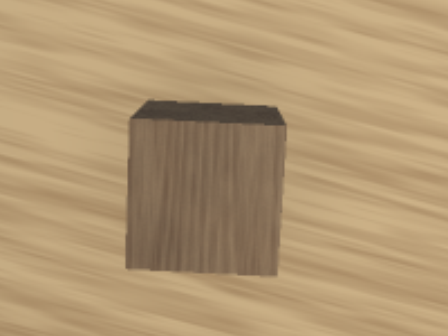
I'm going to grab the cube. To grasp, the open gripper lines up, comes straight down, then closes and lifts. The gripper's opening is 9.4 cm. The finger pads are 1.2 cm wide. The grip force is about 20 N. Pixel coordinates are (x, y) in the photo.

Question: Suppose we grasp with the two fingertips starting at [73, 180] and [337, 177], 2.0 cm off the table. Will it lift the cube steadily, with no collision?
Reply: Yes.
